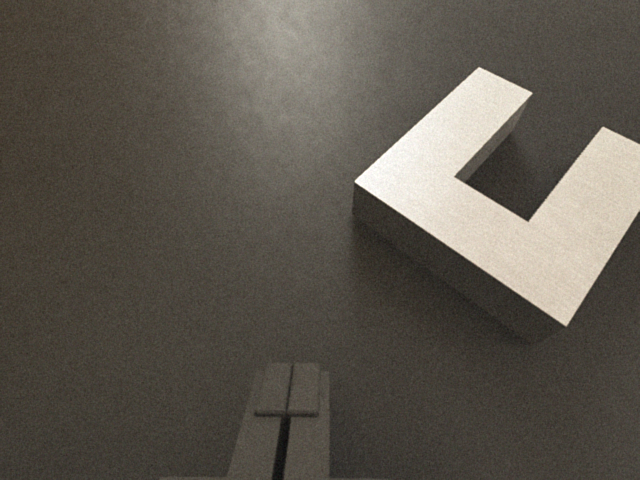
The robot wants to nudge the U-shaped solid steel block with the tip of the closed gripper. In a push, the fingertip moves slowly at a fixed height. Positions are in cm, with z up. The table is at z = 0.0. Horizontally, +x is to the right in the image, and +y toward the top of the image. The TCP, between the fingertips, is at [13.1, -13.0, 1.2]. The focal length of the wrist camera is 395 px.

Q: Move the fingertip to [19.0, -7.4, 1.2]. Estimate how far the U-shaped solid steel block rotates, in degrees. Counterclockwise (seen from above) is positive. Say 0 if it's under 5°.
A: 0
